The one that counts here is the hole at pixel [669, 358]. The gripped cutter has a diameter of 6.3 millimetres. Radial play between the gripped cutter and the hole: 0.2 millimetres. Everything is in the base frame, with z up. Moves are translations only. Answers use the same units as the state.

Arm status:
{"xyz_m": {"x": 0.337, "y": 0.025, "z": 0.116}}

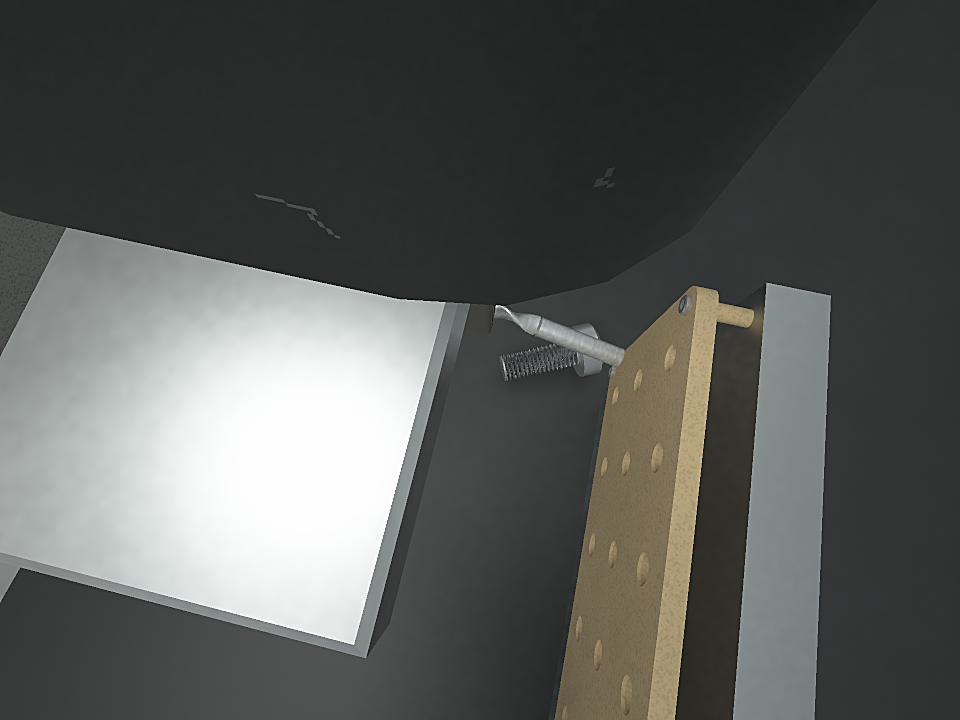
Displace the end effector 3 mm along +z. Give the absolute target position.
{"x": 0.337, "y": 0.025, "z": 0.119}
